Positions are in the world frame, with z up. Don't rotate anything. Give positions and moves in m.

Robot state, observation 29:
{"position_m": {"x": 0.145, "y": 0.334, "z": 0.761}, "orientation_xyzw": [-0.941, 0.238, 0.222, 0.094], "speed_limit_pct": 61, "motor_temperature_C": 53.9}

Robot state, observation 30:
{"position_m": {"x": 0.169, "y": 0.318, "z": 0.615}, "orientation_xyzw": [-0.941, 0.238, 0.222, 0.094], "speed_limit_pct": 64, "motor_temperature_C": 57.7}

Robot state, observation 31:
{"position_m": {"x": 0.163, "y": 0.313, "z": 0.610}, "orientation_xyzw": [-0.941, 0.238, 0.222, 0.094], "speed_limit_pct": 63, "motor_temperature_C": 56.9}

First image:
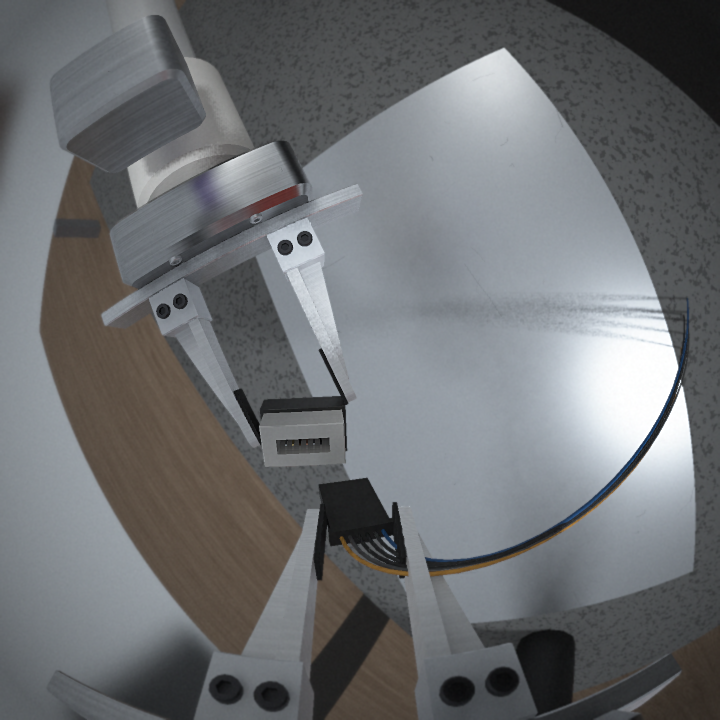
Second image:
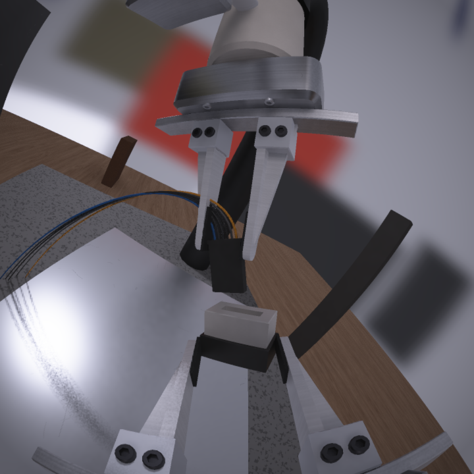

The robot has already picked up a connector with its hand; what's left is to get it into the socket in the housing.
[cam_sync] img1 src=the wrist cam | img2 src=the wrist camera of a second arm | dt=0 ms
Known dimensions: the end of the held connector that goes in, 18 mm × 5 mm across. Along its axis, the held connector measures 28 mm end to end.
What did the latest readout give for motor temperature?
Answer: 56.9 C
